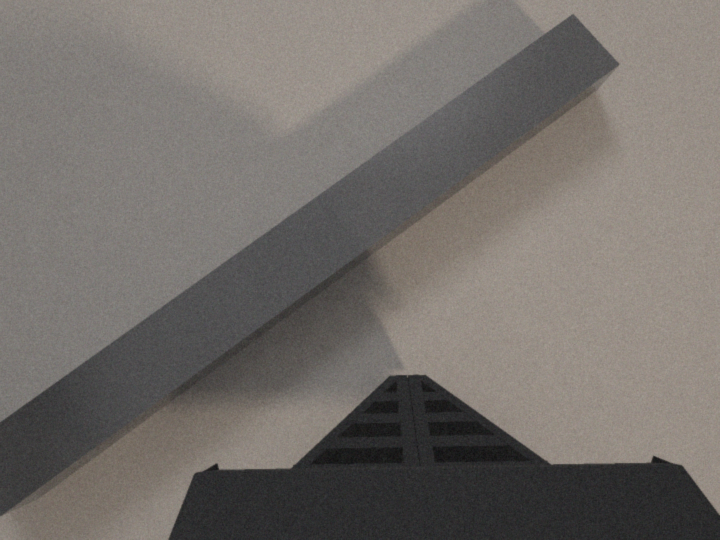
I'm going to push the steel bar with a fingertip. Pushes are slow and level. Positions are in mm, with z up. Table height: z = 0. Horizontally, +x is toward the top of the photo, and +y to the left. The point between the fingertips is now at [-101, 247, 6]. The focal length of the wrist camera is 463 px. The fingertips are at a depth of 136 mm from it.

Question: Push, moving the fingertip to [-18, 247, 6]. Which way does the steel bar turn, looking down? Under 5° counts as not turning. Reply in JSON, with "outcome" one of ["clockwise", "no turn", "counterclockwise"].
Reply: {"outcome": "counterclockwise"}

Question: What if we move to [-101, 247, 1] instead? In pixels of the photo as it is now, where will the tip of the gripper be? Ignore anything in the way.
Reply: [406, 381]

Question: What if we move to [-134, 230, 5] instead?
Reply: [468, 503]

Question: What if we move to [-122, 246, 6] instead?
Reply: [410, 457]

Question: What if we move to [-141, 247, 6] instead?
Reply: [409, 531]

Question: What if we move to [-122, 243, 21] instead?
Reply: [428, 470]
